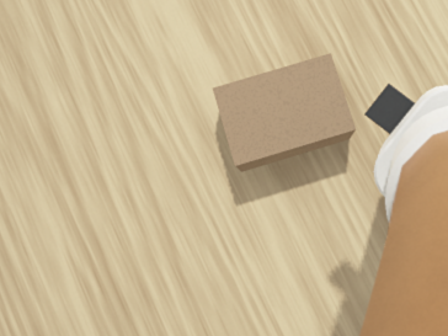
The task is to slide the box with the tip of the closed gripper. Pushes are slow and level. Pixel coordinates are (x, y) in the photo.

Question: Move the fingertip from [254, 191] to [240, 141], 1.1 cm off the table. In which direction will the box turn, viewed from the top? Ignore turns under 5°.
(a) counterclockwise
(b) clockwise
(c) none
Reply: b
